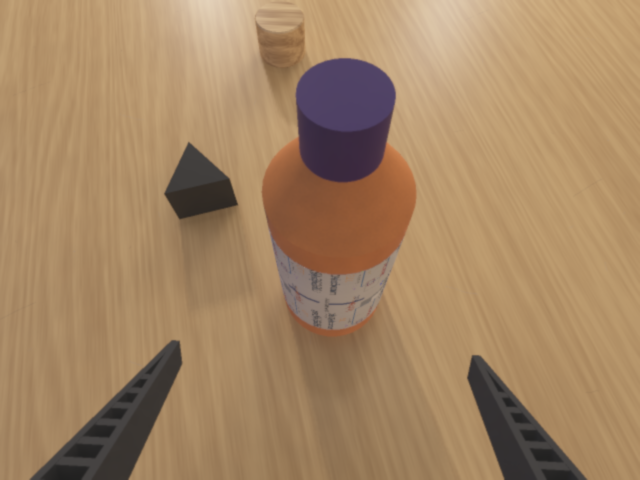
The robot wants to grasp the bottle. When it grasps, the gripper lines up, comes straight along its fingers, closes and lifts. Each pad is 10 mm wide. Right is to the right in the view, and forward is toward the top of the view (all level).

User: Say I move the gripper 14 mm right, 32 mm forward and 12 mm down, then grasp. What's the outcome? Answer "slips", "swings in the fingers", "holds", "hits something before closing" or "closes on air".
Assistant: slips
